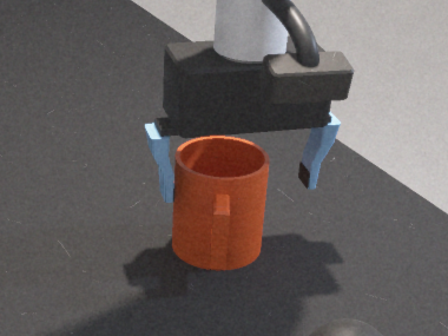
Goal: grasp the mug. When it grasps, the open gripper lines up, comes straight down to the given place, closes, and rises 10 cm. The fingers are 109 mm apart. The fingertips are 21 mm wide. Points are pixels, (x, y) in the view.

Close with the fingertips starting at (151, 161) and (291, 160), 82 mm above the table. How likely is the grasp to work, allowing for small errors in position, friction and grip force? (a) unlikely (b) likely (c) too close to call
c
